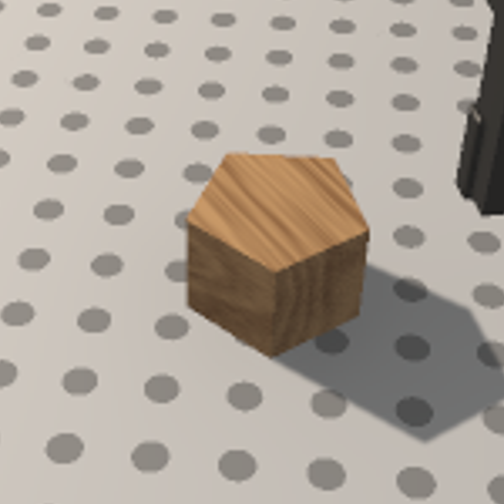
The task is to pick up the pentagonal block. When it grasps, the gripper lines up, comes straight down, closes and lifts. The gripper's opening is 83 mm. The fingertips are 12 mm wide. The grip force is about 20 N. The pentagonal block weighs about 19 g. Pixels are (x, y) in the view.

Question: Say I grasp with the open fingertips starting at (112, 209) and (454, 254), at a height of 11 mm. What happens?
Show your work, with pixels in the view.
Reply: Way in: clear.
The fingers overlap it by 17 mm from their tips.
Width at the pads: 34 mm
Once gripped, the pads press on it about 20° from head-on.
Weight: about 19 g
Center of mass: (275, 249), 9 mm horizontally from the middle of where it's gripped
The pads can hold that.
Answer: It's held firmly, and lifts cleanly.
